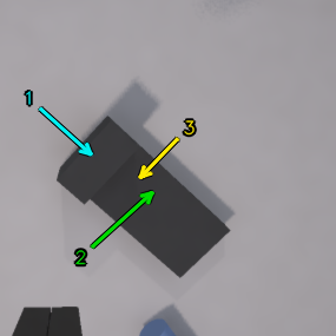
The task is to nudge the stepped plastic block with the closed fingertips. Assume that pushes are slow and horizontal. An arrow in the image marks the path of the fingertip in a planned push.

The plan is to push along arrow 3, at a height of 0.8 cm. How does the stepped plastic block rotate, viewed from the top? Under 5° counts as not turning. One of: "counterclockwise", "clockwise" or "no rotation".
no rotation
